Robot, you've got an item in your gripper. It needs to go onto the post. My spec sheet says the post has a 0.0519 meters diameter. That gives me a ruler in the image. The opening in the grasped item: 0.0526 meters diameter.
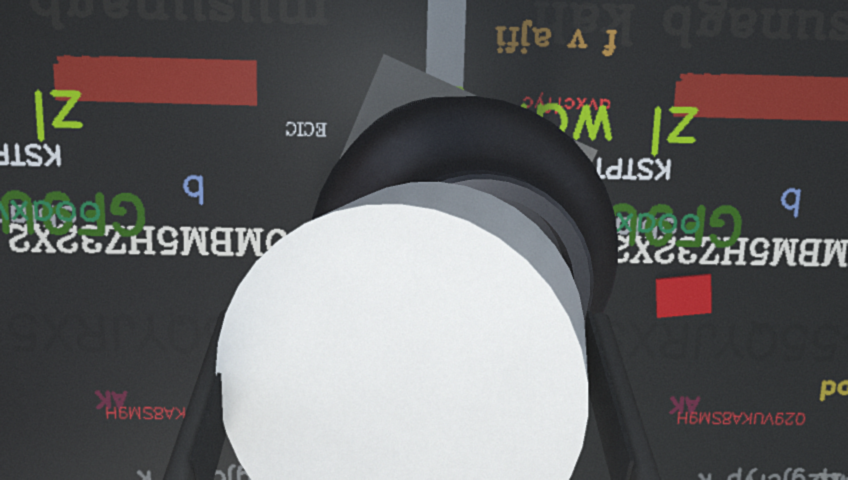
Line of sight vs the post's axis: 15.6 deg
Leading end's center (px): (431, 330)
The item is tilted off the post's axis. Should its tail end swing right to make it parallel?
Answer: Yes
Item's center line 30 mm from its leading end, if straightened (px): (441, 390)
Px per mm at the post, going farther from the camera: 4.3
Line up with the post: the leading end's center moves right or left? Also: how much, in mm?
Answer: Right, 12.1 mm
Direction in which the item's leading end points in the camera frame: [0.19, -0.18, 0.97]
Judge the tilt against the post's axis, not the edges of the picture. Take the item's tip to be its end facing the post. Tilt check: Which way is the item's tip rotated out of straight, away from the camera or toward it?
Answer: The tip is rotated 4.1° away from the camera.
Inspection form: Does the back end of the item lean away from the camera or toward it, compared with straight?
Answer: The back end leans 4.1° toward the camera.
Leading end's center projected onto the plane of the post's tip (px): (425, 294)
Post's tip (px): (480, 289)
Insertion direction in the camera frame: [-0.04, -0.18, 0.98]
